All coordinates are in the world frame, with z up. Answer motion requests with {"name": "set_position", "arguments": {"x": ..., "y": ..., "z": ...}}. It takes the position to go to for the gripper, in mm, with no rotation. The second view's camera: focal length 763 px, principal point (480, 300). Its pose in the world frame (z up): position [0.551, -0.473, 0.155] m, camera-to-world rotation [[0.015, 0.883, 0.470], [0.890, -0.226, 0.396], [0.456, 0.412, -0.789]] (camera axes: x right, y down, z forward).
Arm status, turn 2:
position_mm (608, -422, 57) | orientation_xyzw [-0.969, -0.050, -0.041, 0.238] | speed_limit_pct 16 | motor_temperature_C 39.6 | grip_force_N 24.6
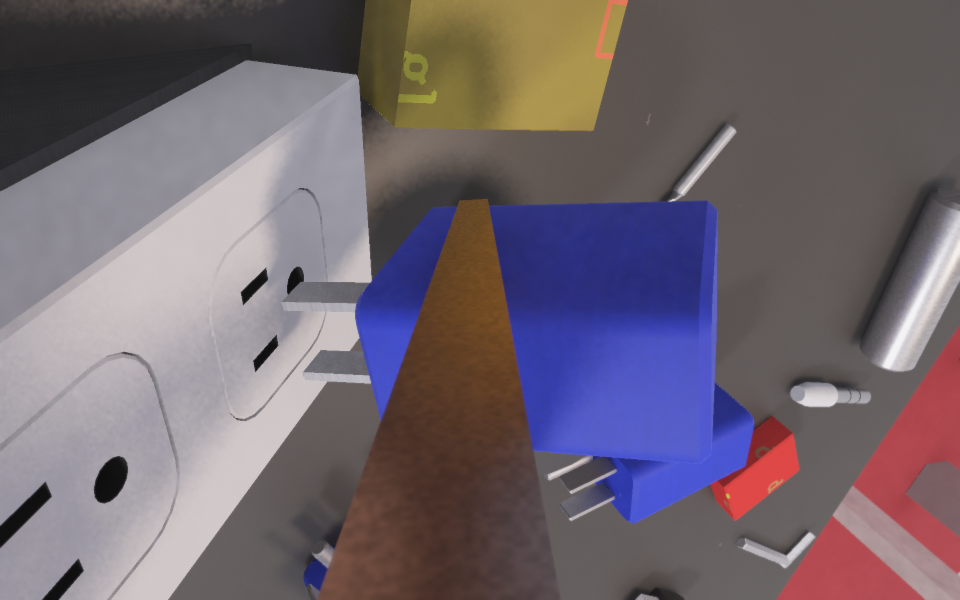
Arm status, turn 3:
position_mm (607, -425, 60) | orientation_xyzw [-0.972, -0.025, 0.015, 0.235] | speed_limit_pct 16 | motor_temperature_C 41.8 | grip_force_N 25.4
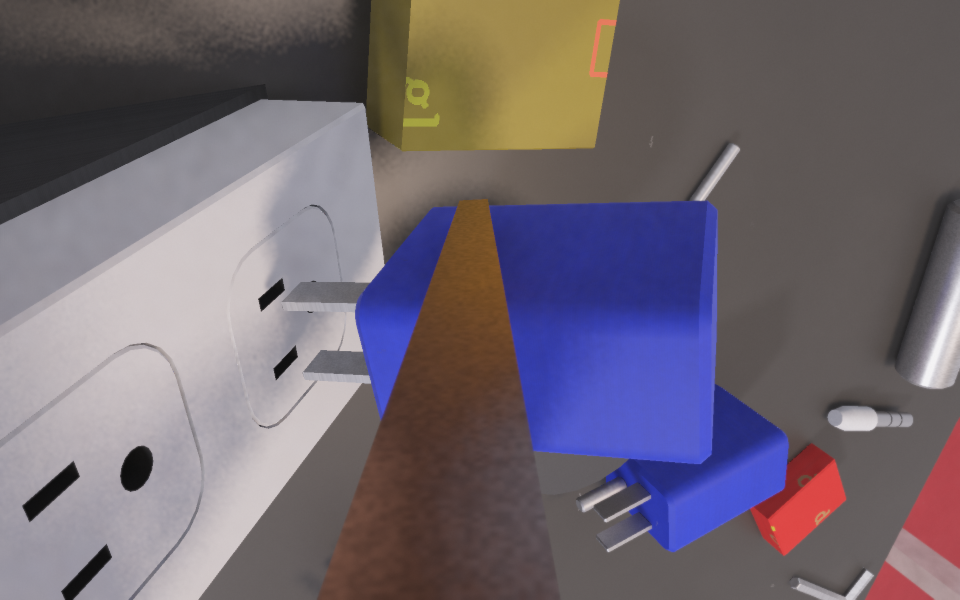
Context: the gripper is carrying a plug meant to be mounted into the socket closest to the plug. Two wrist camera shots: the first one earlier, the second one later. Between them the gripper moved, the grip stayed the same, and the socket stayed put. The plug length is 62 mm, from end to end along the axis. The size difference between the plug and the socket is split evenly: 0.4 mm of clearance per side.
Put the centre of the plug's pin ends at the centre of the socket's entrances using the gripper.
{"name": "set_position", "arguments": {"x": 608, "y": -428, "z": 57}}
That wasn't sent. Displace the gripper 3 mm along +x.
{"name": "set_position", "arguments": {"x": 610, "y": -425, "z": 60}}
